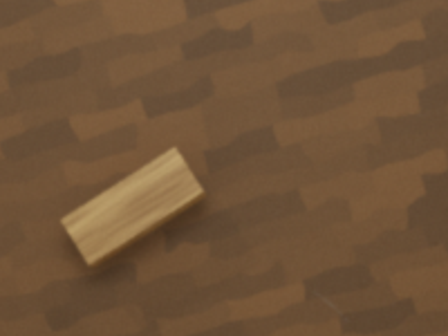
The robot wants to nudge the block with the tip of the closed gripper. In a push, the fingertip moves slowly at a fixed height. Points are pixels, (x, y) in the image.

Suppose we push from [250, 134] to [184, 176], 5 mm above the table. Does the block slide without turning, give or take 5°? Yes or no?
Yes
